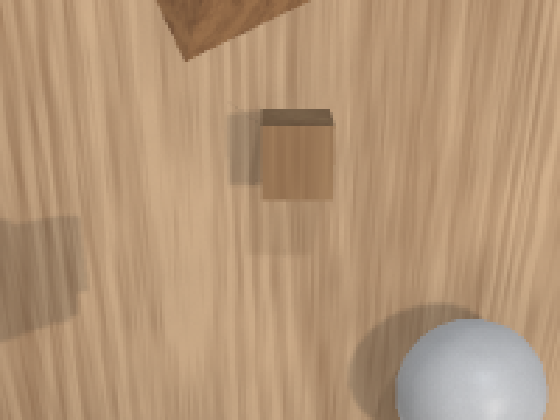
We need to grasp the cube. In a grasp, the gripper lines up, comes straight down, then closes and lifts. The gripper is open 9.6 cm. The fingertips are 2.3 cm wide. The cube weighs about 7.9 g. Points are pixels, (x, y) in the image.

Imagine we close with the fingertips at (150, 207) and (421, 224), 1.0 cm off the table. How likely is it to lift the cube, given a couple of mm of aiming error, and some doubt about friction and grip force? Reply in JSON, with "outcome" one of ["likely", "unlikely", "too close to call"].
{"outcome": "too close to call"}
